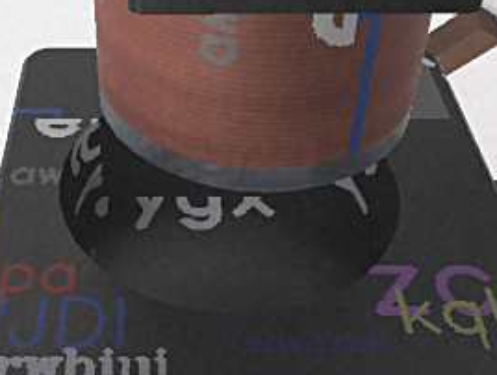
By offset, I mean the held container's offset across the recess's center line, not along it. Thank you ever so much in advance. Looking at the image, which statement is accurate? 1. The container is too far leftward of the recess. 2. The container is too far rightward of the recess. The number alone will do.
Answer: 2

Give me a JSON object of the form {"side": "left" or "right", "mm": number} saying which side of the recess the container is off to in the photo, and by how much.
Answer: {"side": "right", "mm": 1.8}
